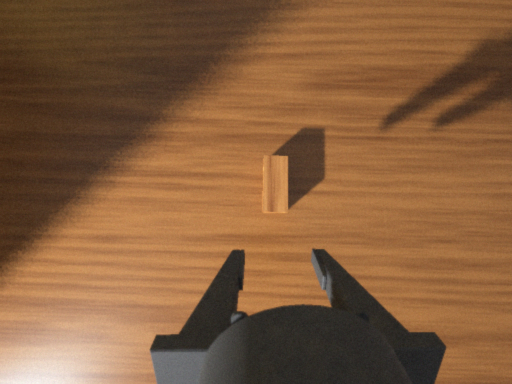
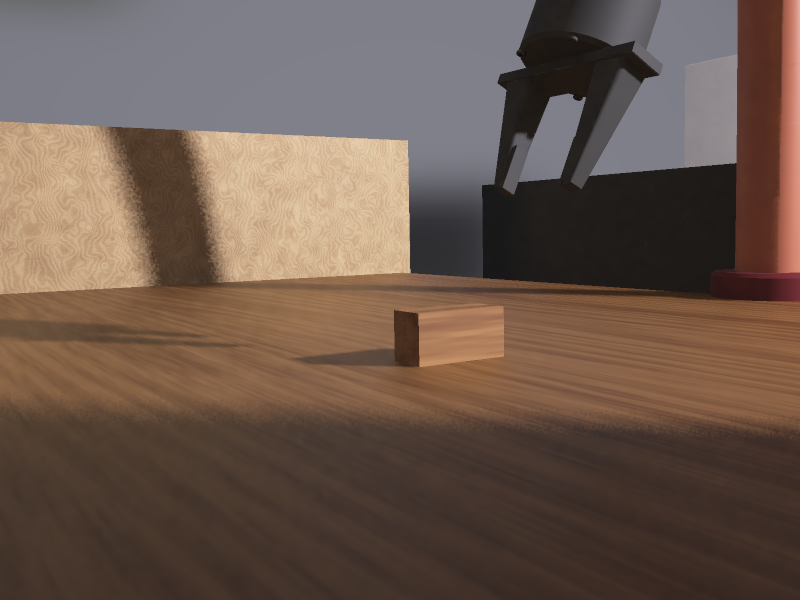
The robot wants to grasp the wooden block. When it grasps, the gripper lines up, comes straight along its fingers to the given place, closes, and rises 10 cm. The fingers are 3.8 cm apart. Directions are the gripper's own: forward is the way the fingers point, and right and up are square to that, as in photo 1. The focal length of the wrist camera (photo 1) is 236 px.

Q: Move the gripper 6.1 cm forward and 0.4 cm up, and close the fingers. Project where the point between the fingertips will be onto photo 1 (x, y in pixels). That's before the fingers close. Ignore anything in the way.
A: (272, 207)

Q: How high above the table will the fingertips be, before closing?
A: 2.3 cm

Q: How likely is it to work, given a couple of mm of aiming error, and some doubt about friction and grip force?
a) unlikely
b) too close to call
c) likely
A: b

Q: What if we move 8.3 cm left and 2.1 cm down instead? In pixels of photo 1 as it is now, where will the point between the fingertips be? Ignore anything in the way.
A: (139, 286)

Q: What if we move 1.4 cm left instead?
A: (252, 255)

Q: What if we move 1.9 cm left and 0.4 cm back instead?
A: (244, 259)

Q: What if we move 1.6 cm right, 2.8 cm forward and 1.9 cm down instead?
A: (296, 255)

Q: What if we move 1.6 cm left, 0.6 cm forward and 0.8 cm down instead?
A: (250, 260)

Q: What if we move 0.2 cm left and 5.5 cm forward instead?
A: (269, 215)

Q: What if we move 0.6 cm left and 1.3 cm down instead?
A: (268, 273)
